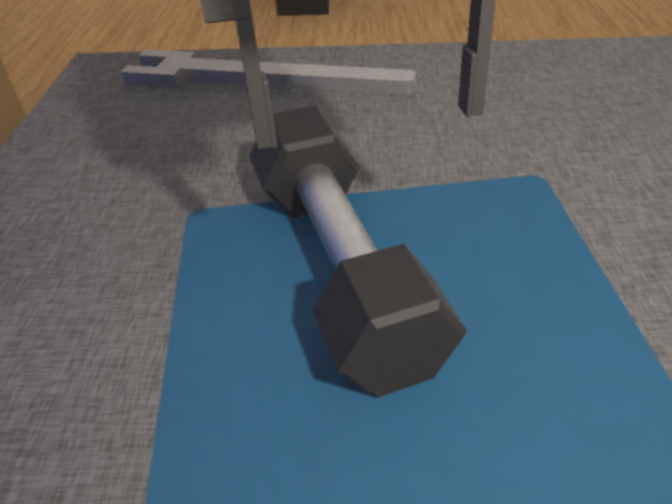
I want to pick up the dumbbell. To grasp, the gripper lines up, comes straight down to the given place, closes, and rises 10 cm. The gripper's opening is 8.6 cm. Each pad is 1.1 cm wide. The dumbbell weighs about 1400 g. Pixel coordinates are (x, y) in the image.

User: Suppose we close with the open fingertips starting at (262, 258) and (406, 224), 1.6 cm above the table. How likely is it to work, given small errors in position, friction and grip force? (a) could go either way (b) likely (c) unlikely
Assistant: b
